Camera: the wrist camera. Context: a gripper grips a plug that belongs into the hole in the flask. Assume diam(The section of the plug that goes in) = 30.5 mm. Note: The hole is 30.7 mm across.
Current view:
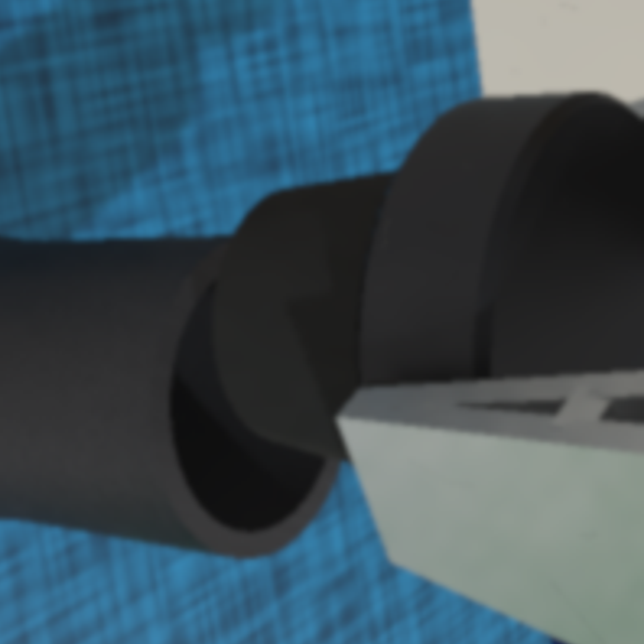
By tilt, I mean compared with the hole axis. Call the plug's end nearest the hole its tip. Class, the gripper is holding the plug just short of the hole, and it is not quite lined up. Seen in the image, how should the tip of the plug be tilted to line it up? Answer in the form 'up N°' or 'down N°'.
down 2°

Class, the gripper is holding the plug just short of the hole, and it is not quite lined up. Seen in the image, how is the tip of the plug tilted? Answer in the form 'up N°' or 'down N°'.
up 2°

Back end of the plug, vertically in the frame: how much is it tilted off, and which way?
2°, down

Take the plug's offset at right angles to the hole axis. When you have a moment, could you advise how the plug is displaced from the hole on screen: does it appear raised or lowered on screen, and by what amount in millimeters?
Raised, 9.0 mm

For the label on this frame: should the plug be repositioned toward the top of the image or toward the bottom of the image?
Bottom

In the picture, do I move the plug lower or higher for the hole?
Move it lower in the picture.

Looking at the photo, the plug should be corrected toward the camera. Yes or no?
No

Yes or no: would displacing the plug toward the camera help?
No

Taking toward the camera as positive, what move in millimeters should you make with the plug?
-8.4 mm
